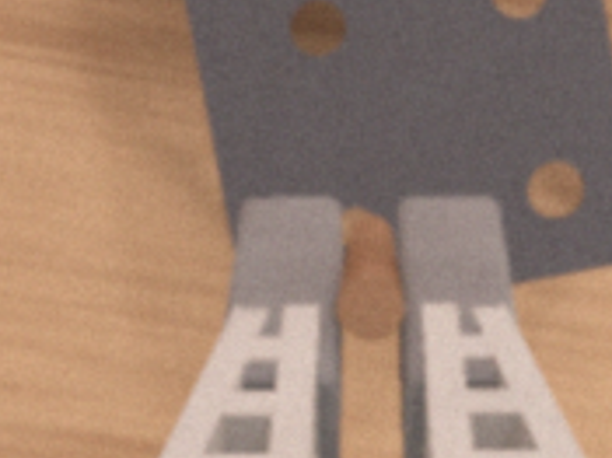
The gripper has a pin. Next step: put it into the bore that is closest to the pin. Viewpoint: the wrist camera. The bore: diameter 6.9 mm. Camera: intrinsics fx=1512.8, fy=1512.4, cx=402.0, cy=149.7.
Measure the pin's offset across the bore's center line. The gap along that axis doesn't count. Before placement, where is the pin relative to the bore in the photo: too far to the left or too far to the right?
It's too far to the right.
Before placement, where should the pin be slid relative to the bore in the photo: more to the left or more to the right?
It should be slid more to the left.
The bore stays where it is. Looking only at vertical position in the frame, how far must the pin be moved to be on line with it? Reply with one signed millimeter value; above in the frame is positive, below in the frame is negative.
-3.2 mm
